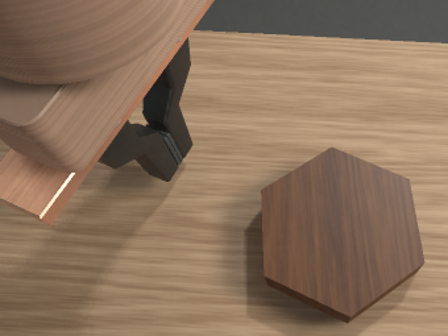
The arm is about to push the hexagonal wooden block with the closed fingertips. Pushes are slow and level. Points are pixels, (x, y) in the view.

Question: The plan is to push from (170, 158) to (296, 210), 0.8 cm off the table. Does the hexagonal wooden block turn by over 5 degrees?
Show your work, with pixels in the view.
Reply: In the view, it goes mostly right.
The center of mass is at (339, 231).
The push's line passes through the center of mass.
Pushing right, through the center of mass, slides it with almost no turn.
Answer: No
